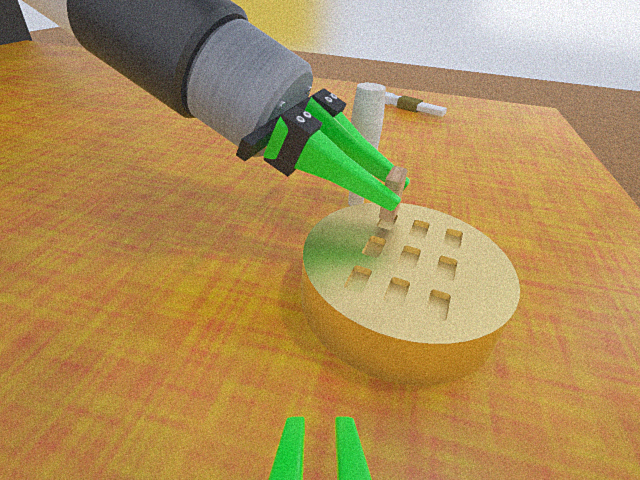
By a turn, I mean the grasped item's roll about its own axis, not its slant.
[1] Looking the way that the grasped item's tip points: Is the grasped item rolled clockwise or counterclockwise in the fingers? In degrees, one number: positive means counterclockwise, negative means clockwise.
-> 0
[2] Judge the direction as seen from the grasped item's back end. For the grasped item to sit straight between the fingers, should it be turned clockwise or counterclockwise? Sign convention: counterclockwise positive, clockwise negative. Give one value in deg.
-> 0
